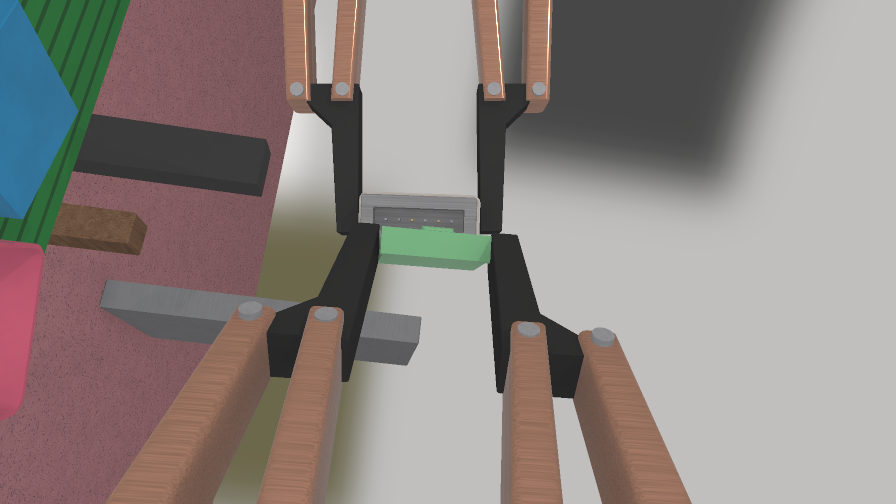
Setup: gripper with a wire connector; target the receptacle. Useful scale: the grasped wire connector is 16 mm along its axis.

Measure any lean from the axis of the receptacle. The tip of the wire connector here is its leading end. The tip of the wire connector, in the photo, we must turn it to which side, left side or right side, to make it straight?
right
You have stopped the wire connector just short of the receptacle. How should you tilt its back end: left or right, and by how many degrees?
Left, 12°
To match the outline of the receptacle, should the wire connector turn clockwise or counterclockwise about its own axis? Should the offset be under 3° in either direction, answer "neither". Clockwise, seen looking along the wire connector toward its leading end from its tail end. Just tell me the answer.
neither
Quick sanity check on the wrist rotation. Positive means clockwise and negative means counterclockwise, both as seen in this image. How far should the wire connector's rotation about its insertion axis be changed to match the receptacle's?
-2°
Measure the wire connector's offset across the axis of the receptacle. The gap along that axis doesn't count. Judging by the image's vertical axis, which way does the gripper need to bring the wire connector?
Up
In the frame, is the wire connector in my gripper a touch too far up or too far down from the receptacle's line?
down
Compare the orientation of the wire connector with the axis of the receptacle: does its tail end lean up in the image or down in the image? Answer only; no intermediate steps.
up
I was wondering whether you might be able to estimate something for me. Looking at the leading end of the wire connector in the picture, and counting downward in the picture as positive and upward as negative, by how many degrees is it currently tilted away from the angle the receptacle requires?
+11°
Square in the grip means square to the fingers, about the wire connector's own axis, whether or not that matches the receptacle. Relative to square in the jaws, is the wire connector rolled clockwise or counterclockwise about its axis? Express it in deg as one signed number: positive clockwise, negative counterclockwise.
-2
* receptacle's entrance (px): x=418, y=219
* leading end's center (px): x=426, y=255
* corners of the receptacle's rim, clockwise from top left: x=373, y=206, x=464, y=209, x=463, y=233, x=372, y=230
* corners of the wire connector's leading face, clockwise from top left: x=378, y=240, x=473, y=248, x=472, y=270, x=376, y=263
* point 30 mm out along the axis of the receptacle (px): x=415, y=213
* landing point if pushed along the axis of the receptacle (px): x=427, y=255
